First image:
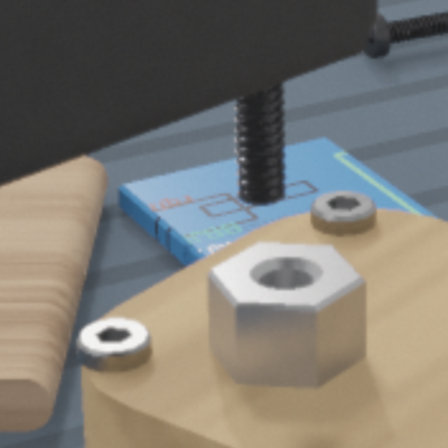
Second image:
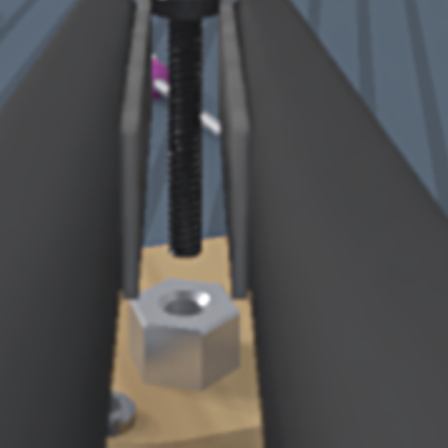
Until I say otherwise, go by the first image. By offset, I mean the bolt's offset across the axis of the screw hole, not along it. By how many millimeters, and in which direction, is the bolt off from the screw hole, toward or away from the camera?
1 mm toward the camera
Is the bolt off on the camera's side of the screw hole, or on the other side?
the camera's side
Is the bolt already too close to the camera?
Yes
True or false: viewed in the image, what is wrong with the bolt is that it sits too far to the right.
False
